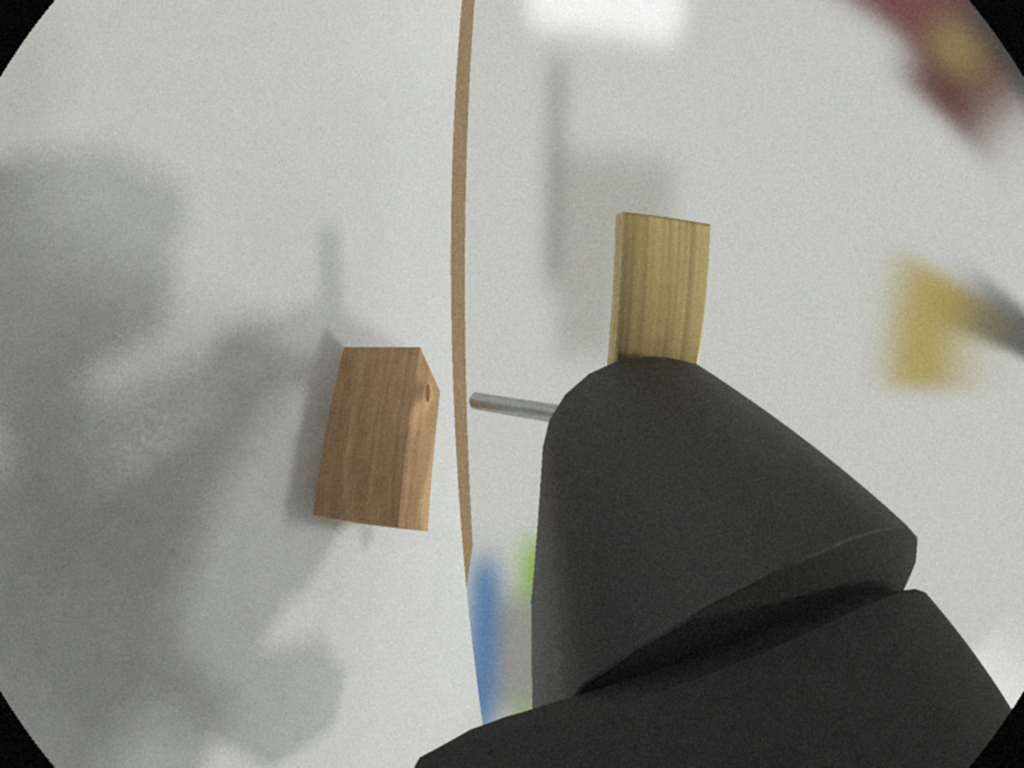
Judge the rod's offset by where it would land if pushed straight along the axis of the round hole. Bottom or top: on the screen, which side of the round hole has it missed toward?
bottom
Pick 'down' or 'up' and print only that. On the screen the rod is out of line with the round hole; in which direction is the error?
down
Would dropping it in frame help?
No
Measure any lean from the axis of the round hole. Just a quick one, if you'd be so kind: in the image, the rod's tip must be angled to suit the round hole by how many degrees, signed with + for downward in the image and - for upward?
+7°
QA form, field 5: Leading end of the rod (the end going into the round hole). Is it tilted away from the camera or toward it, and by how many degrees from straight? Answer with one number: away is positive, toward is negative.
19°
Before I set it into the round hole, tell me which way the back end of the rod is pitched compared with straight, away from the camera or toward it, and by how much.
Toward the camera by 19°
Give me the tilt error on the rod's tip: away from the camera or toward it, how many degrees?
Away from the camera, 19°
